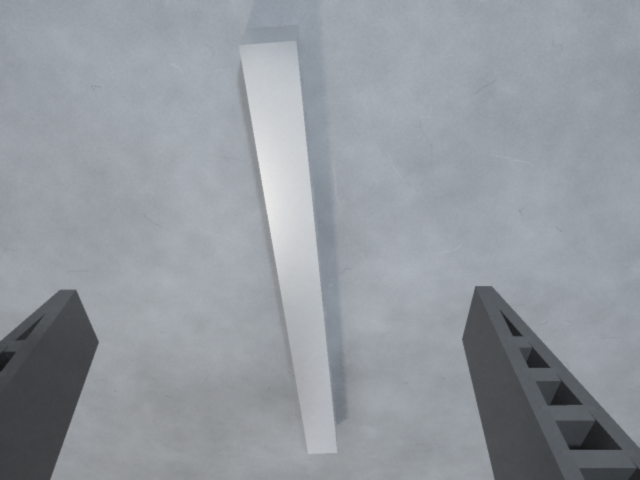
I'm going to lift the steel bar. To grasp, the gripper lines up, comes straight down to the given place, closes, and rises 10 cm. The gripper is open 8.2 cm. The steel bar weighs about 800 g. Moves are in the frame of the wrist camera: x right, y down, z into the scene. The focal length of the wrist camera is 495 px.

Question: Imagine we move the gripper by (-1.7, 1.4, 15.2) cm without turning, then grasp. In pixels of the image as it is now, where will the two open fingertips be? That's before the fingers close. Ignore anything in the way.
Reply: (190, 298) and (347, 296)

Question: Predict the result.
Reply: It's held firmly, and lifts cleanly.
